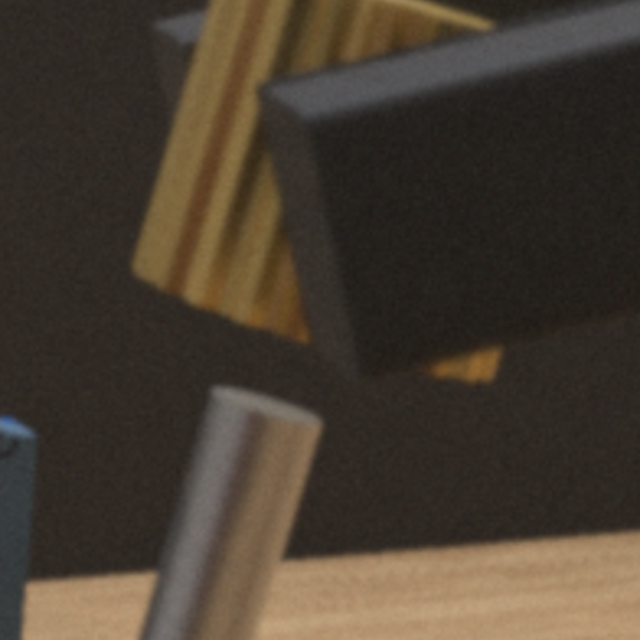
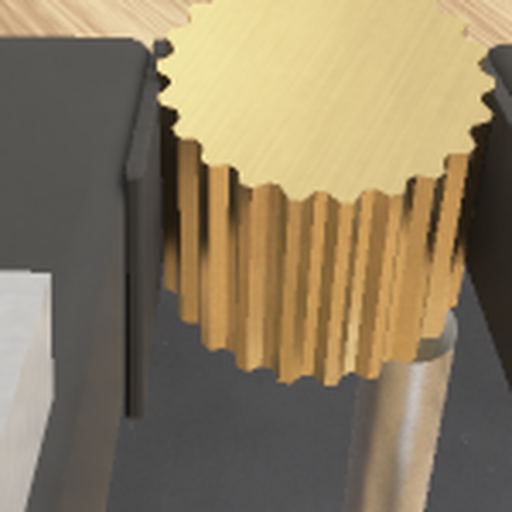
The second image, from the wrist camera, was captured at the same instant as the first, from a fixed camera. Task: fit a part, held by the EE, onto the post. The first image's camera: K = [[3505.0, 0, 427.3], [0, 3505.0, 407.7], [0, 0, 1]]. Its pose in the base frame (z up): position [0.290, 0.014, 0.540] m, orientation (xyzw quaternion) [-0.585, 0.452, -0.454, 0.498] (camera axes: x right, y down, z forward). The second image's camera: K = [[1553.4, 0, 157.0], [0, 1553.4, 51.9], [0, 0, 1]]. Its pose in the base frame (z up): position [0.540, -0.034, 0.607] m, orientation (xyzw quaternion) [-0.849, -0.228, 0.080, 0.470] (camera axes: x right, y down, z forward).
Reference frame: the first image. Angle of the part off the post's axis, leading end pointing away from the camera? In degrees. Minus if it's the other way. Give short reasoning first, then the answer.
If it were straight, the part would be seen about 83° from end-on
It's seen about 83° from end-on
Its rear end leans 83 - 83 = 0°
So: 0

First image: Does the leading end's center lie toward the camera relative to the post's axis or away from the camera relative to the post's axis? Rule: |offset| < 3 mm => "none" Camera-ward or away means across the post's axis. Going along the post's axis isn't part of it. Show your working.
The first image: leading end at [313, 321], post at [266, 406]
The second image: leading end at [311, 259], post at [411, 324]
Let g be the gap along the axis, d the offset away from the first image's camera, and s the offset to the right in the first image
s ≈ 1.3 mm
In the first image it looks 6.1 mm out along the axis: 0.99 g + 0.14 d = 6.1
In the second image it looks -8.8 mm across the axis (right is positive): 1.0 d - 0.06 s = -8.8
Solving: g = 7.4 mm, d = -8.7 mm
So: Toward

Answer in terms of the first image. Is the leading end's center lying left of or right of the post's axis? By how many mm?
Right, 1.3 mm

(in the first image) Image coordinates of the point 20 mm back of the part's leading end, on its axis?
[402, 25]

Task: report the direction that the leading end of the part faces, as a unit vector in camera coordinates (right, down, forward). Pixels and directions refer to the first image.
[-0.29, 0.95, 0.13]

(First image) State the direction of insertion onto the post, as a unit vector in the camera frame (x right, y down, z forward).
[-0.29, 0.95, 0.13]

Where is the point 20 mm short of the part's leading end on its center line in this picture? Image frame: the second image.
[323, 88]

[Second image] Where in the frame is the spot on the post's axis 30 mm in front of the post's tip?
[449, 74]

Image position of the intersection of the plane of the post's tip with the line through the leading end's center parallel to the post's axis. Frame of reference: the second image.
[307, 314]

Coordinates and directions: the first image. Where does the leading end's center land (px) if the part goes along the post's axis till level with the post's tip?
[280, 429]

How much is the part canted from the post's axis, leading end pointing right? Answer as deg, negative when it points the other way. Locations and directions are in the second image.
0
